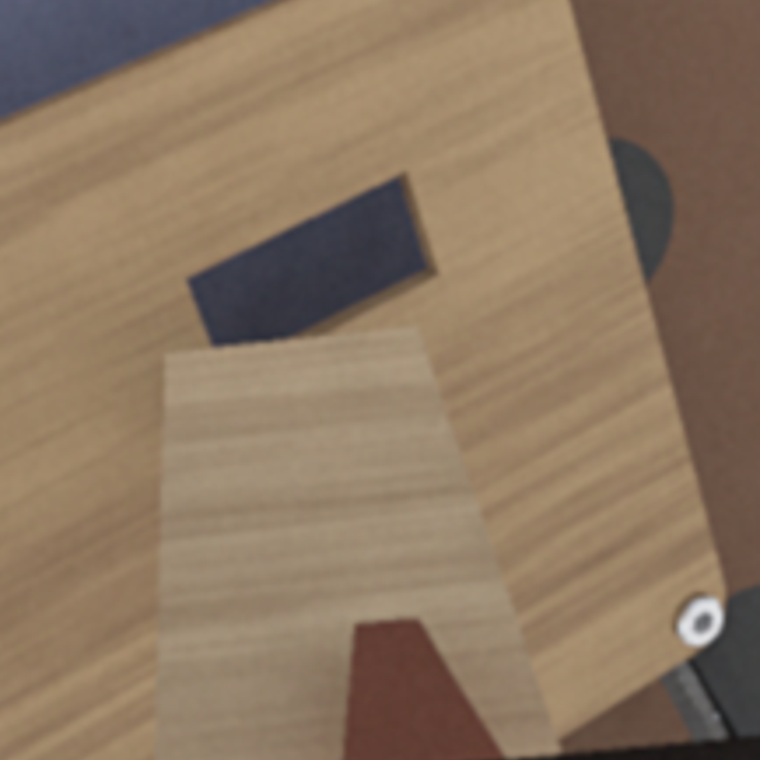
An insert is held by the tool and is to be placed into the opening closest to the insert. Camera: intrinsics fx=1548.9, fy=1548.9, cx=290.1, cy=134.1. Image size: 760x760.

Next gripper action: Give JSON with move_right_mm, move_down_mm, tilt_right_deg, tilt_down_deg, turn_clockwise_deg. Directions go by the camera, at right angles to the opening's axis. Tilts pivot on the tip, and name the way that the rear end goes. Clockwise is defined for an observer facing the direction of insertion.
{"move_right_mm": 6.5, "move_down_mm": -8.1, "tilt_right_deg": 19, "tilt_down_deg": -5, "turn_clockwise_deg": -13}
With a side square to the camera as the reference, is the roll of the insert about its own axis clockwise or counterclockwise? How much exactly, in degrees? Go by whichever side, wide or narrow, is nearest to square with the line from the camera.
3° clockwise
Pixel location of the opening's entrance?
(317, 276)
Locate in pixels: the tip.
(295, 386)
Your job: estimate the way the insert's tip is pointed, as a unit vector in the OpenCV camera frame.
[-0.07, -0.30, 0.95]
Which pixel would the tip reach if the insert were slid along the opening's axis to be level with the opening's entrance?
(261, 355)
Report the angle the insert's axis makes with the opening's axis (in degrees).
20
